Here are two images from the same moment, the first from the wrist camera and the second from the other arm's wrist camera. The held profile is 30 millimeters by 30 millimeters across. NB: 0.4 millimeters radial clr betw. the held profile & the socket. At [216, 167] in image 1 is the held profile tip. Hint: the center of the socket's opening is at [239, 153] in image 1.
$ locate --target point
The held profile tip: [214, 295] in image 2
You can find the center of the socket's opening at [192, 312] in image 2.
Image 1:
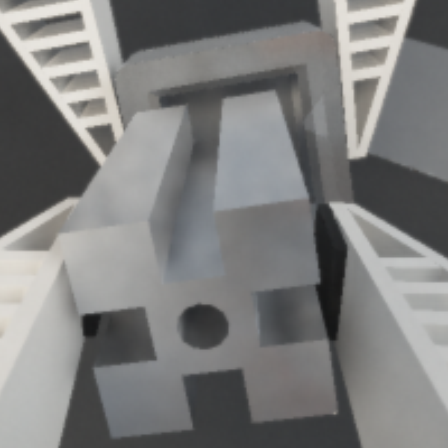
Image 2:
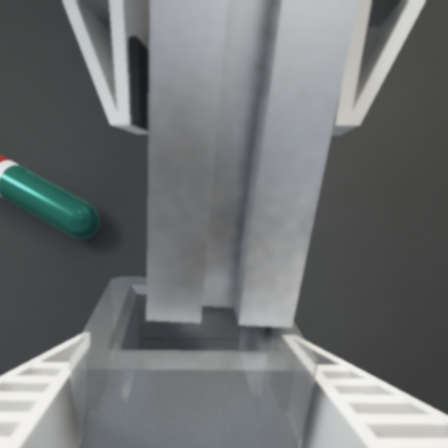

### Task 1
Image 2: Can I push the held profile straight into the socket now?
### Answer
Not yet. Tilt the held profile's back end 2° left, pivoting on its tip. Shift the held profile 5.2 mm left and 1.4 mm closer to the camera. Then push it straight in.
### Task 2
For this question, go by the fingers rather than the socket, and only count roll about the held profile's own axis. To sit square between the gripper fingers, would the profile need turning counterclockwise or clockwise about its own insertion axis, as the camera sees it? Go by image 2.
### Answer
Clockwise
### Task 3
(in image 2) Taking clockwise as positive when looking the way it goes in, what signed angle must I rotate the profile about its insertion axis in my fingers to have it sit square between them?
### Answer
11°
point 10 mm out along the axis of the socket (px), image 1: [241, 167]
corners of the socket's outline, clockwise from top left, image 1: [157, 99], [298, 74], [316, 206], [184, 227]
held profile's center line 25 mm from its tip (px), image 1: [212, 211]
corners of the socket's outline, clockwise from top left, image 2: [136, 287], [244, 289], [268, 346], [118, 344]
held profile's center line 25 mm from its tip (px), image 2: [224, 188]
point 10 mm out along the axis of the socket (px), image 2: [193, 273]
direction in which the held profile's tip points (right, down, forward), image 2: [-0.06, 0.91, 0.41]
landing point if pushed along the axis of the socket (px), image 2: [213, 310]
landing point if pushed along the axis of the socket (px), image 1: [216, 162]
